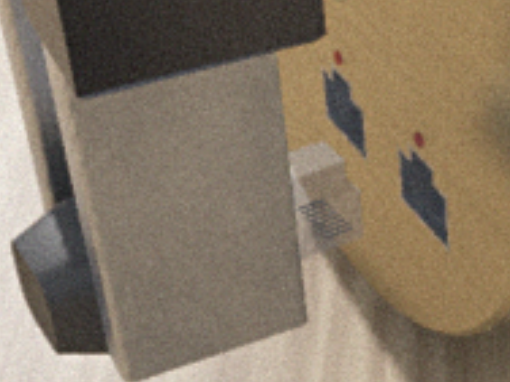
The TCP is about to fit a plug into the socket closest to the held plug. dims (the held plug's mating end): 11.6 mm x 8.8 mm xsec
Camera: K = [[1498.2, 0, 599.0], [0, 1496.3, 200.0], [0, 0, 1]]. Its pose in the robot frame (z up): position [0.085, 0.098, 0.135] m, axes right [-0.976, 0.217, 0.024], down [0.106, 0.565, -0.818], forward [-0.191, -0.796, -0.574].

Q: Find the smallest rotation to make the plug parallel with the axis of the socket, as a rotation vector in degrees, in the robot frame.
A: [0, 0, -3]
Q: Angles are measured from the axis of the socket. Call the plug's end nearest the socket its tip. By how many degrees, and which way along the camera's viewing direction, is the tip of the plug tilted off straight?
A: 2° away from the camera
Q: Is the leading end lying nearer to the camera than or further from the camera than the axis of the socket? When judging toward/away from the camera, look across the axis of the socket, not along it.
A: Nearer
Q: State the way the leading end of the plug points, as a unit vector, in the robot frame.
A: [-0.92, -0.39, 0.00]
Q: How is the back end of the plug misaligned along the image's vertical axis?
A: Tilted down
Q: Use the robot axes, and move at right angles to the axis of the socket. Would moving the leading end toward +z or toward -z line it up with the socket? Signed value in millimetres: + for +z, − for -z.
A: -5.2
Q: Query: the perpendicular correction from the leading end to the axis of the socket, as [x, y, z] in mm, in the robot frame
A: [0.0, -0.1, -5.2]
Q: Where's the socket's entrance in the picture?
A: (423, 198)
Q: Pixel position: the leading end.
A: (339, 189)
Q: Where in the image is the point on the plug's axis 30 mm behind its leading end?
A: (91, 277)
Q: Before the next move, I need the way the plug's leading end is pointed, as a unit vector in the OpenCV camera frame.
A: [0.81, -0.32, 0.49]
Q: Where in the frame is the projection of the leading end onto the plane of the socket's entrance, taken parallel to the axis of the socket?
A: (422, 163)
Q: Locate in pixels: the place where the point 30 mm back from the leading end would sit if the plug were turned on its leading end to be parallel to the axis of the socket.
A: (86, 269)
